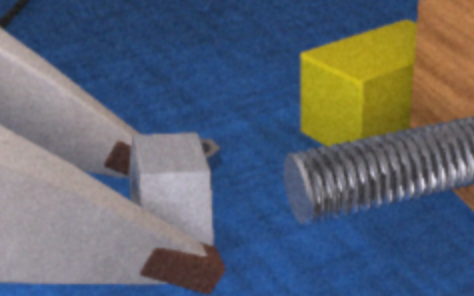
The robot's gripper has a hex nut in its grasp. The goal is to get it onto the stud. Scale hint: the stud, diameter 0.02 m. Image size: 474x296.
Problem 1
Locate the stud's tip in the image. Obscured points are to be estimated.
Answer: [295, 189]
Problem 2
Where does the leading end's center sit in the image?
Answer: [201, 204]
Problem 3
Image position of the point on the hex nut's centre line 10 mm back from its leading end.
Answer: [163, 207]
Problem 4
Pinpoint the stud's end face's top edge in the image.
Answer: [288, 155]
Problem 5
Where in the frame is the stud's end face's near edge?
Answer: [305, 187]
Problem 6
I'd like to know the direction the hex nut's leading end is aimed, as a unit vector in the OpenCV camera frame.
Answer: [0.91, -0.04, 0.42]
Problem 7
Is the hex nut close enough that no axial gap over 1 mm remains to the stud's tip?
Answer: no
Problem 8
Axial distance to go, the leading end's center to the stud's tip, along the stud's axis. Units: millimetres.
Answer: 25 mm
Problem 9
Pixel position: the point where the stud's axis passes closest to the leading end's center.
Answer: [204, 209]
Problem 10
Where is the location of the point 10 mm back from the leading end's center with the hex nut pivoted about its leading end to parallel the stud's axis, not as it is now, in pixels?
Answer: [163, 213]
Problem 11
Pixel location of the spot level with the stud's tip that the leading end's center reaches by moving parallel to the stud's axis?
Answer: [290, 185]
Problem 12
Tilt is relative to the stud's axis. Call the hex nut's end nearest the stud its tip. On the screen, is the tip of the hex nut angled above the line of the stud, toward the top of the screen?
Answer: No
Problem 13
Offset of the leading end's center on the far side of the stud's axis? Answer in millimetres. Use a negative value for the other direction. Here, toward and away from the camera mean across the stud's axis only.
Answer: +3
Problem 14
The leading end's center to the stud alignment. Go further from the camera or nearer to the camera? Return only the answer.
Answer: nearer
